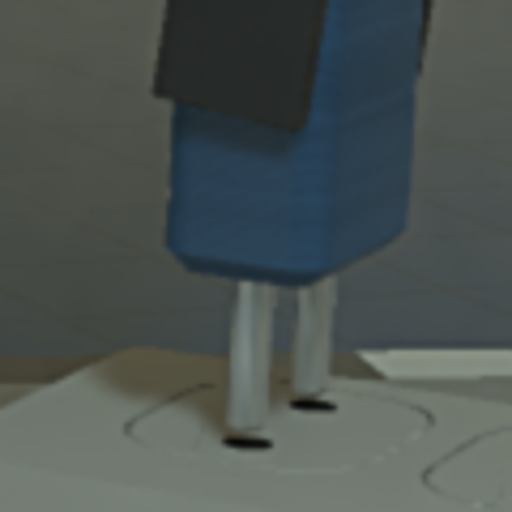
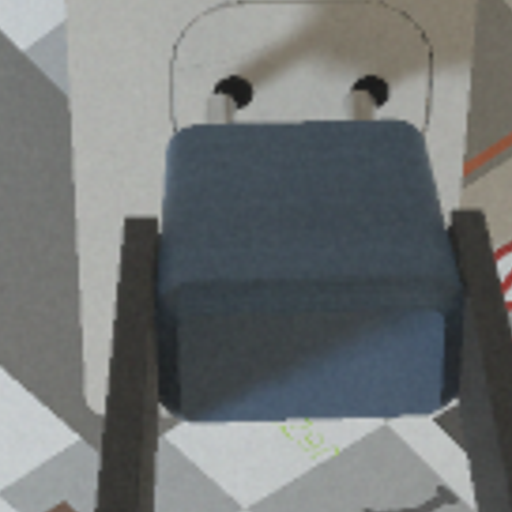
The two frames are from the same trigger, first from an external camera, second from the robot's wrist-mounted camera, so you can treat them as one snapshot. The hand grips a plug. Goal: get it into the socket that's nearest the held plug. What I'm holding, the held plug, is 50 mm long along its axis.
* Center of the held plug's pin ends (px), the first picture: [278, 409]
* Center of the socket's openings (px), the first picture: [280, 424]
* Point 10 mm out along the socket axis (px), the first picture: [285, 335]
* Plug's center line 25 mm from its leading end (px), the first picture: [291, 184]
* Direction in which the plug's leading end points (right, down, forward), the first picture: [-0.05, 0.99, 0.10]
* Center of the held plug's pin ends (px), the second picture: [289, 103]
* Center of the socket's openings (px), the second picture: [301, 93]
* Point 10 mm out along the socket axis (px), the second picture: [305, 132]
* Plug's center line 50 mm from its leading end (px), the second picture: [311, 364]
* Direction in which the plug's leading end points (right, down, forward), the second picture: [-0.04, -0.40, 0.91]
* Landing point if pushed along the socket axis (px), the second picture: [288, 95]
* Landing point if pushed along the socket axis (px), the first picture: [277, 428]
